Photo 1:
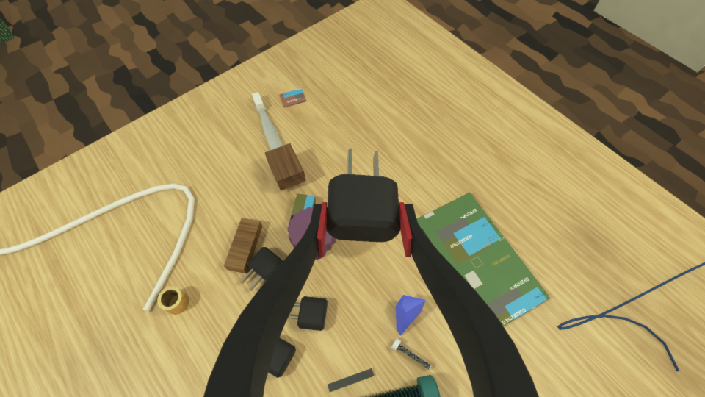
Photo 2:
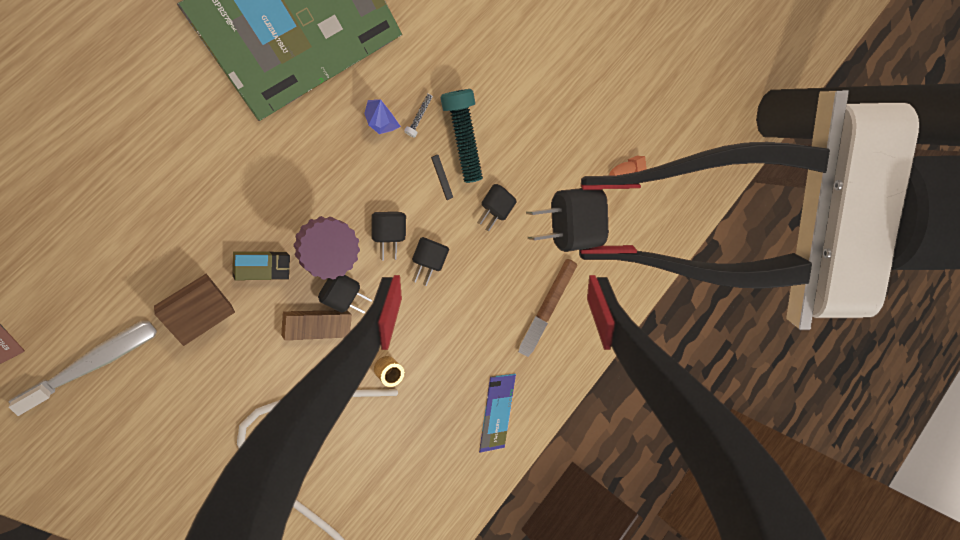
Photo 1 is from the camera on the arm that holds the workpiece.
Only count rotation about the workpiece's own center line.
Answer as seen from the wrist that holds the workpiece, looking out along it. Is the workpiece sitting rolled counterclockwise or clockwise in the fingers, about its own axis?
Clockwise
